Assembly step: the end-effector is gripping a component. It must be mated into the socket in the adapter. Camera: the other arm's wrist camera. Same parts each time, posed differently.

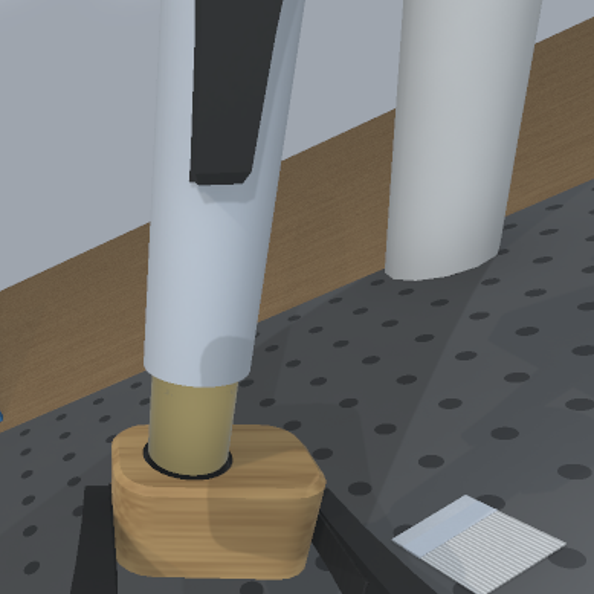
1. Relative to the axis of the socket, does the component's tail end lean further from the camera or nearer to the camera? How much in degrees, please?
0 degrees

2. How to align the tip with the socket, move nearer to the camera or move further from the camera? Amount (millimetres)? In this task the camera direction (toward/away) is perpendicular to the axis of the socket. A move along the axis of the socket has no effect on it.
0.0 mm

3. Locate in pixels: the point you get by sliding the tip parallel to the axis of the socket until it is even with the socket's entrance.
x=187, y=454

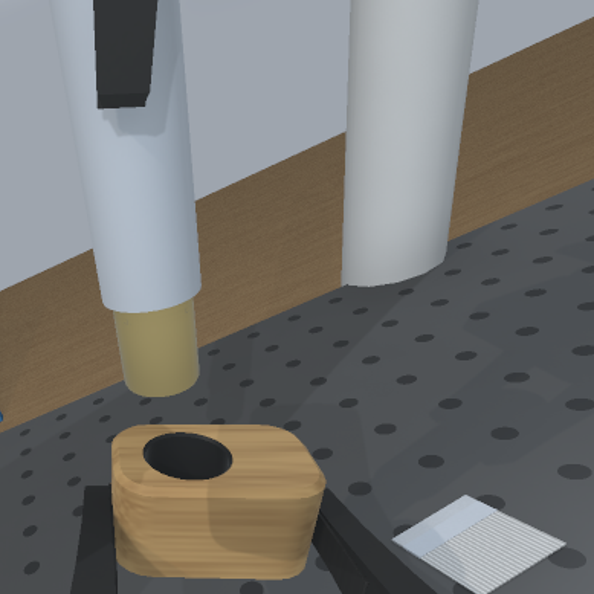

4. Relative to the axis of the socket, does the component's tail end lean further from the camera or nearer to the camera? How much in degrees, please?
6 degrees nearer

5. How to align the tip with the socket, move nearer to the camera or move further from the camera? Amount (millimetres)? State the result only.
12.5 mm nearer

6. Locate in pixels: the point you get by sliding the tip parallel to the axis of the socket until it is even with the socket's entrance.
x=158, y=423

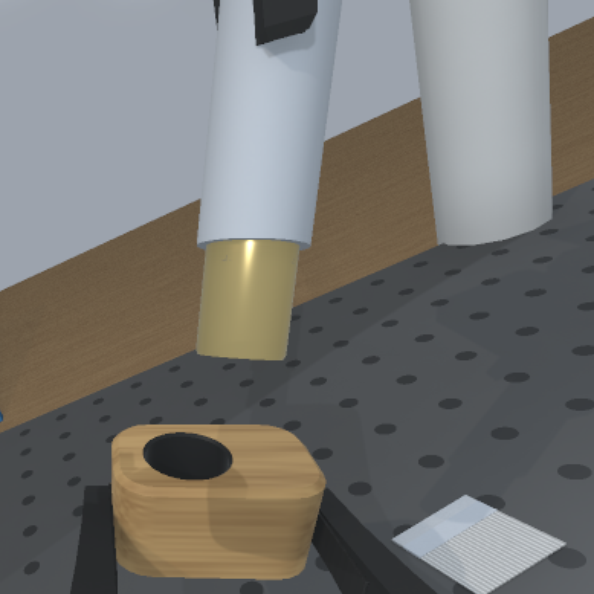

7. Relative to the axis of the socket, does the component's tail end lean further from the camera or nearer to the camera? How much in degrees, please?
20 degrees further

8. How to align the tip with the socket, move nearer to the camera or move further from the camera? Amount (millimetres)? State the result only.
3.0 mm nearer

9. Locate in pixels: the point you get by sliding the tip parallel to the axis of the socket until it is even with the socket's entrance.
x=226, y=452

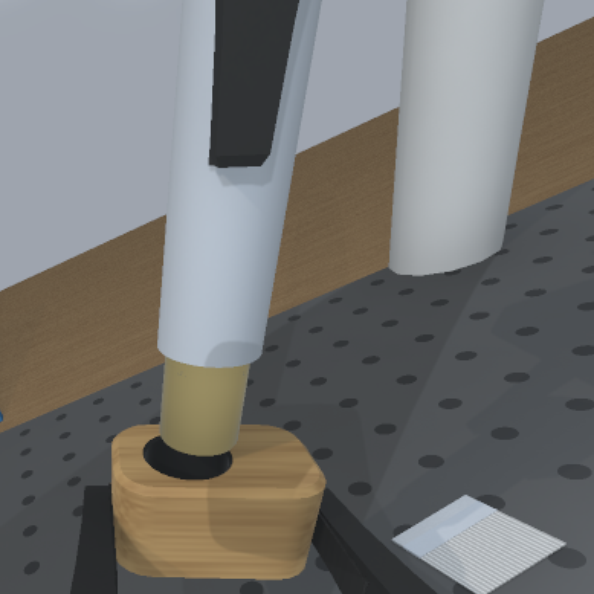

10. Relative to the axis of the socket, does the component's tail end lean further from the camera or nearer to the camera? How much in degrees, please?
0 degrees

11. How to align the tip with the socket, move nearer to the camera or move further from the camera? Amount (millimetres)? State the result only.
4.8 mm nearer

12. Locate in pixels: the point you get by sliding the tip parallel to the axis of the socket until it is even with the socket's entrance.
x=196, y=444

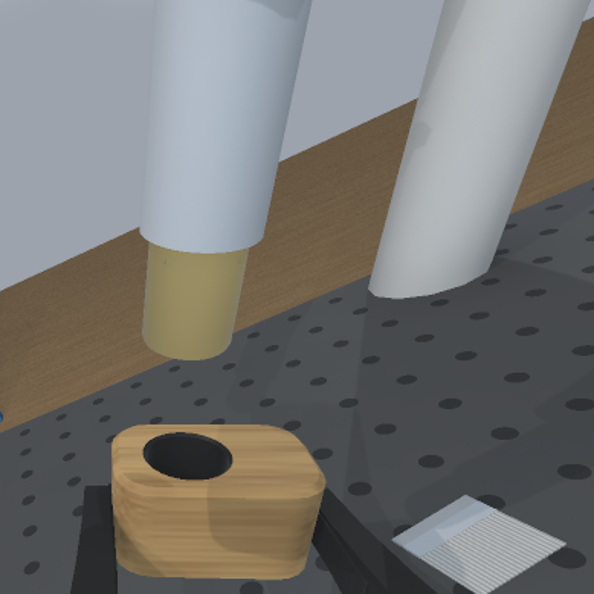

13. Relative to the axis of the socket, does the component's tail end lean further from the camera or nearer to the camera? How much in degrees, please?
9 degrees nearer

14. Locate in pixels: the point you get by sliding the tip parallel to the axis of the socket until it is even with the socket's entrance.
x=175, y=454

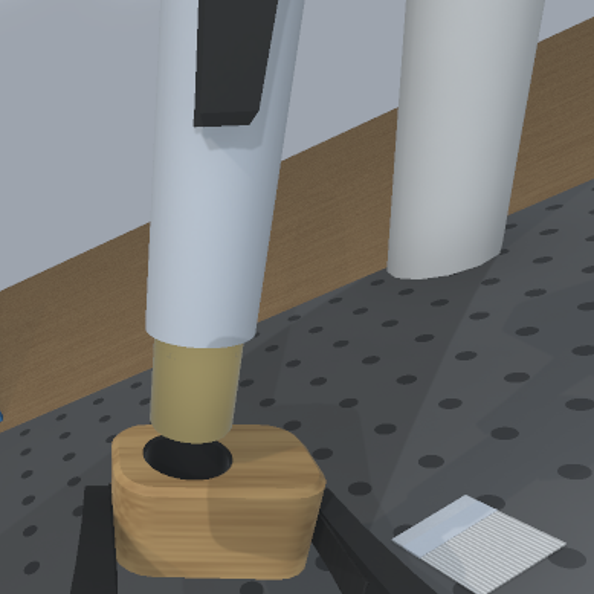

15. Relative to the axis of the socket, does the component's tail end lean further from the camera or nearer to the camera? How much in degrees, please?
0 degrees

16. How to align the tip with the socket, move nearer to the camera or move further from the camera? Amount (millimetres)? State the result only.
0.4 mm nearer

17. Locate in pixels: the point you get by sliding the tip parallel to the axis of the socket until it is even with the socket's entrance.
x=187, y=453

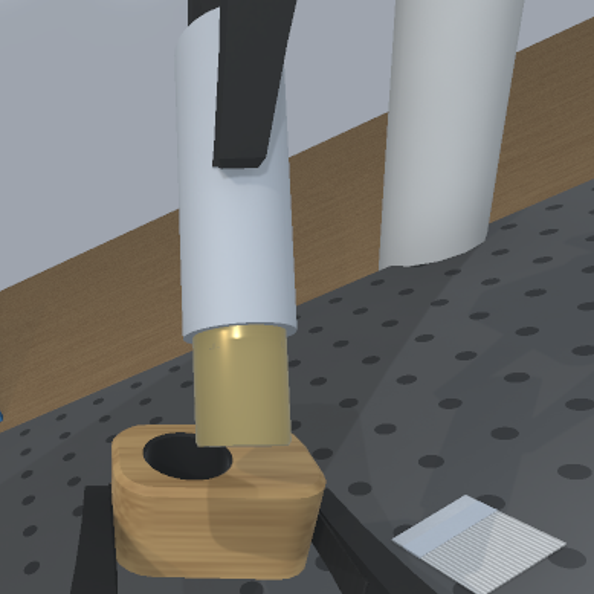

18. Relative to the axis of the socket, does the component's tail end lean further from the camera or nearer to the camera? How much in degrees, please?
32 degrees further

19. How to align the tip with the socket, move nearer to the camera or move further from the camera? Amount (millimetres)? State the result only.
9.9 mm further

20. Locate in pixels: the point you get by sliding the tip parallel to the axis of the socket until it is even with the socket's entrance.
x=235, y=489

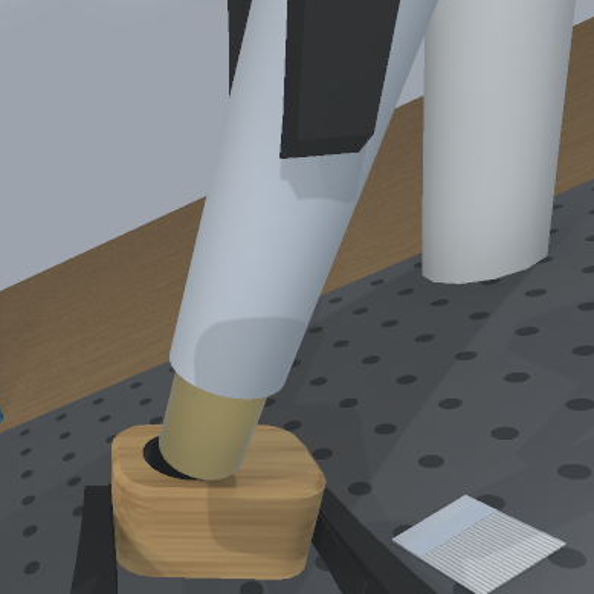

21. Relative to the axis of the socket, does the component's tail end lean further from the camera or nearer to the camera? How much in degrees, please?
8 degrees nearer

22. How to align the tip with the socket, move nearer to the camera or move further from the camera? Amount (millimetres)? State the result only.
5.2 mm further

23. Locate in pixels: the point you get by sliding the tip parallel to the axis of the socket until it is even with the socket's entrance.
x=197, y=469
